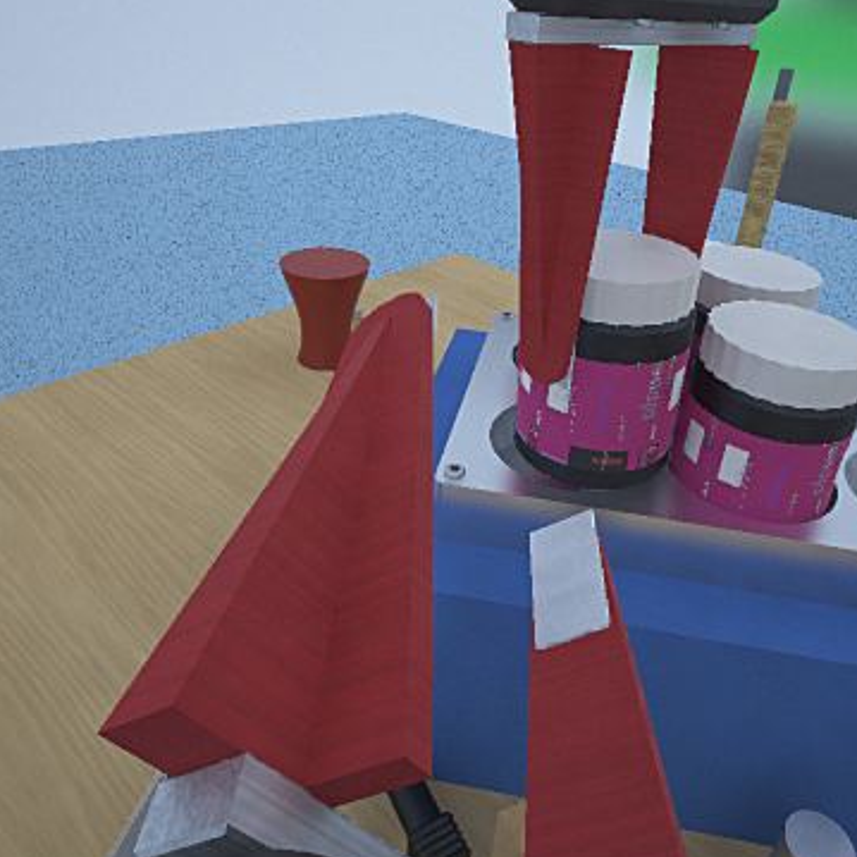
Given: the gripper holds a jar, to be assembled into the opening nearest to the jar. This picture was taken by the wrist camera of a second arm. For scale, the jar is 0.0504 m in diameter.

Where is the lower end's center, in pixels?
(589, 445)

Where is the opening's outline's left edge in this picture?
(491, 425)

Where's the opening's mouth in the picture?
(571, 440)

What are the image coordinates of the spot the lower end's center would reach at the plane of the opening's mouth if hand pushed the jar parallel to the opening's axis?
(589, 447)

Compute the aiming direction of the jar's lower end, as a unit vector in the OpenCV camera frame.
[-0.07, 0.89, 0.44]

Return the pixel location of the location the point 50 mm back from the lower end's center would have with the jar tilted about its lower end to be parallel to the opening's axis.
(613, 307)

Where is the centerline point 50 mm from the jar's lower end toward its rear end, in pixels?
(609, 306)

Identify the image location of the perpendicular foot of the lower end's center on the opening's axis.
(571, 438)

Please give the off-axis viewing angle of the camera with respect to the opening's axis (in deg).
57°

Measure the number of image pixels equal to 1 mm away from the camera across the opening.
1.7

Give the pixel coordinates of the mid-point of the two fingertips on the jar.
(603, 353)

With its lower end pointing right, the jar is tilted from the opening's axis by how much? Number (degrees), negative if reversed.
1

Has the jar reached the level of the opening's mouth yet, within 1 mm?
yes
